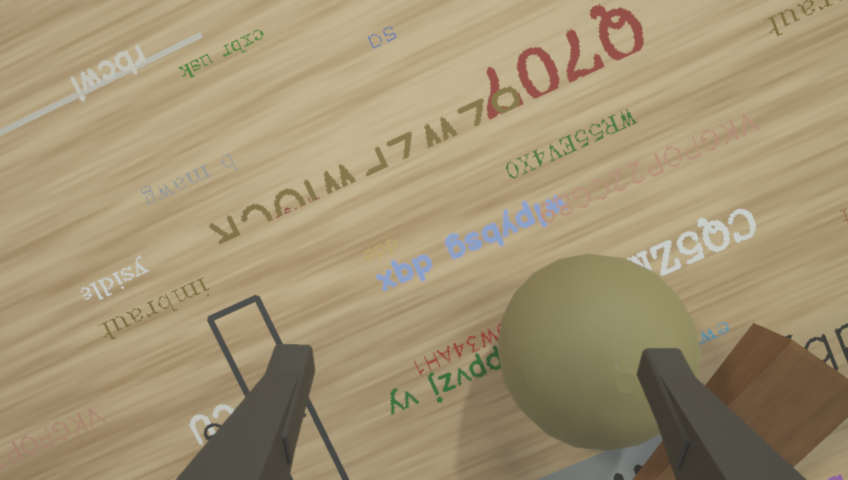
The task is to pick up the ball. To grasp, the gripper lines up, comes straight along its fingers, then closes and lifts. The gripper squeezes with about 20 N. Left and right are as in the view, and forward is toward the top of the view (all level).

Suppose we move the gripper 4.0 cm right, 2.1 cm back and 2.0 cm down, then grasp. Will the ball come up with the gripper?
No.
